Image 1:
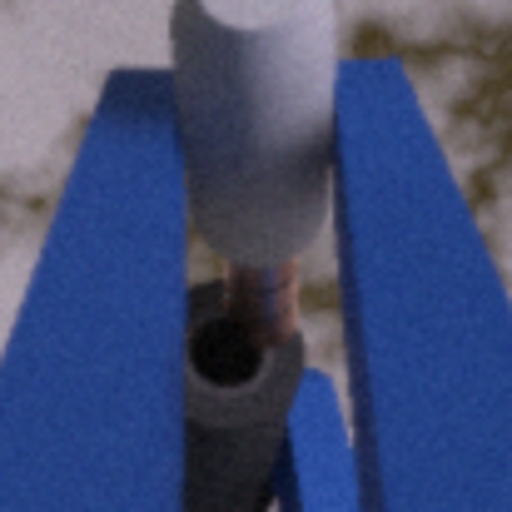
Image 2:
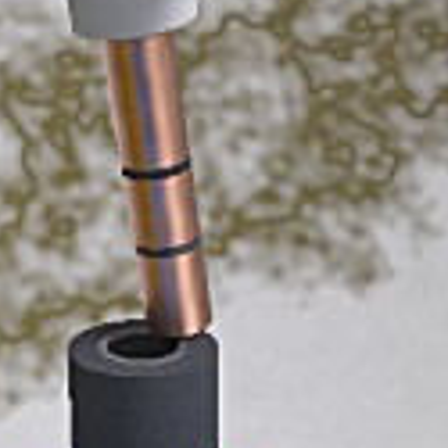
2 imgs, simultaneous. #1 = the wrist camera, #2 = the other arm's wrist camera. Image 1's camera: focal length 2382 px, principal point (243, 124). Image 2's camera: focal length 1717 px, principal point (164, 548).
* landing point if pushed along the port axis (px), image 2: (181, 335)

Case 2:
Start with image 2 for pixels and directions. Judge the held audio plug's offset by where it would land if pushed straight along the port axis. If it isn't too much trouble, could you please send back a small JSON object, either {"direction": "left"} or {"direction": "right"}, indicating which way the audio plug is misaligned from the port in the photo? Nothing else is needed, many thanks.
{"direction": "right"}

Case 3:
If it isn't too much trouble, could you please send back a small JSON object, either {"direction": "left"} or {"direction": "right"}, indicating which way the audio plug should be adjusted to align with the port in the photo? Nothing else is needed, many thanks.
{"direction": "left"}
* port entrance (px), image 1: (226, 352)
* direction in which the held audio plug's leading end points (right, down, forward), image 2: [0.14, 0.83, 0.54]
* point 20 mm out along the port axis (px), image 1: (251, 262)
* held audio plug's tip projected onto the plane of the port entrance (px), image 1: (262, 321)
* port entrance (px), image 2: (143, 346)

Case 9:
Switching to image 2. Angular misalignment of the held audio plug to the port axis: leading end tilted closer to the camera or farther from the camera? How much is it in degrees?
4° farther

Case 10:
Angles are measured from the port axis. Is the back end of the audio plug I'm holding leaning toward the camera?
Yes.

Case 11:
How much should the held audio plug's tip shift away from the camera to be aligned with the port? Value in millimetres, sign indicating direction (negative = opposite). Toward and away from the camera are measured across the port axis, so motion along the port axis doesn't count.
-2.7

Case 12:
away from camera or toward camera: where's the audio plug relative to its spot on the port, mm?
away from camera, 2.7 mm
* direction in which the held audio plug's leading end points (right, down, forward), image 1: [0.02, 0.39, 0.92]
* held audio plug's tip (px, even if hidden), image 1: (263, 319)
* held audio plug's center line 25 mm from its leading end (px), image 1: (260, 223)
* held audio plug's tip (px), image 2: (181, 331)
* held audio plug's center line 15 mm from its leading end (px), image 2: (159, 183)
